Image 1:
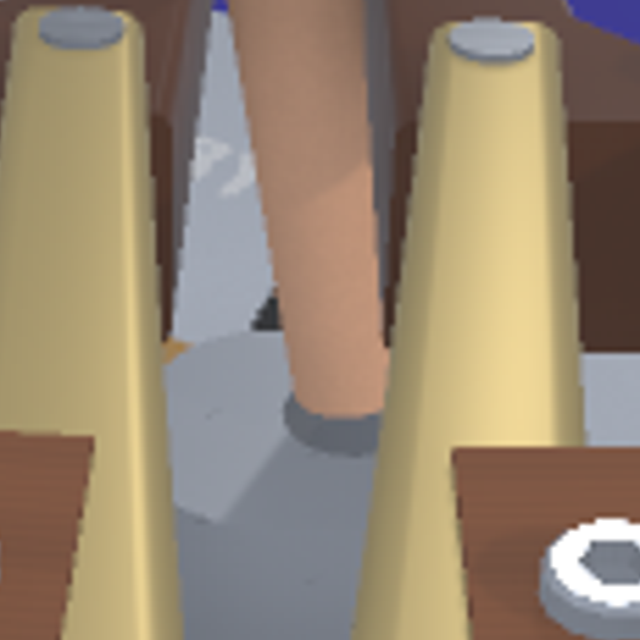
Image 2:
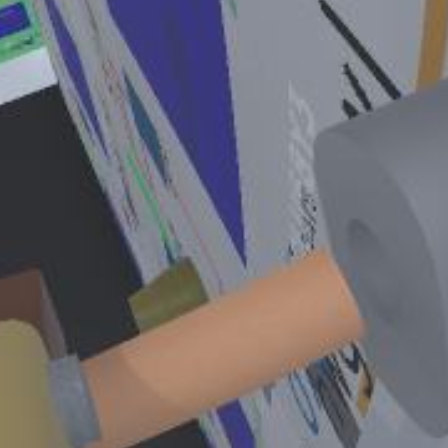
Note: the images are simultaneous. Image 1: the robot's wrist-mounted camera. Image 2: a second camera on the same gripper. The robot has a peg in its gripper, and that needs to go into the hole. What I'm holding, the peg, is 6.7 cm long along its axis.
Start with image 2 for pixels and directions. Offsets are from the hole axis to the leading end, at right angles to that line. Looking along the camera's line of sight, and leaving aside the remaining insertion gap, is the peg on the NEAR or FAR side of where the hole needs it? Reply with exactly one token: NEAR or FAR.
NEAR
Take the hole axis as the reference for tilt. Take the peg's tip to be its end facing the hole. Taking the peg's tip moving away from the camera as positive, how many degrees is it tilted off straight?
-10°
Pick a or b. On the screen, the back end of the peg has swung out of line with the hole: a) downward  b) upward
a
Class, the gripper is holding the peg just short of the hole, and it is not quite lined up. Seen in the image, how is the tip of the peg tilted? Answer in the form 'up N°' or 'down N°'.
up 4°
